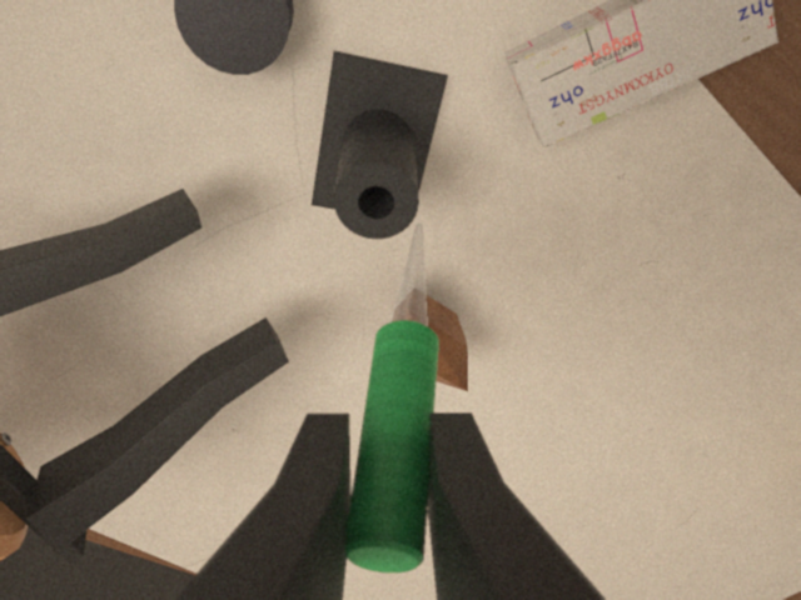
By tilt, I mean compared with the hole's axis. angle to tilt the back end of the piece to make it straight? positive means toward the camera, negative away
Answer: +14°

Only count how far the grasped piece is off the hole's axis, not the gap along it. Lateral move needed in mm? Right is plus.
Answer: -12.0 mm

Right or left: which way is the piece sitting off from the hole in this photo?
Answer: right

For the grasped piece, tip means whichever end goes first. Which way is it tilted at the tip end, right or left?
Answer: right

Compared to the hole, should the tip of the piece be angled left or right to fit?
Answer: Left.

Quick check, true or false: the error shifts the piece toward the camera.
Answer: False

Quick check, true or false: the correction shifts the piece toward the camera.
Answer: True

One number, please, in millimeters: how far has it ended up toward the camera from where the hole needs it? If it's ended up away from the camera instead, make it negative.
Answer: -5.1 mm
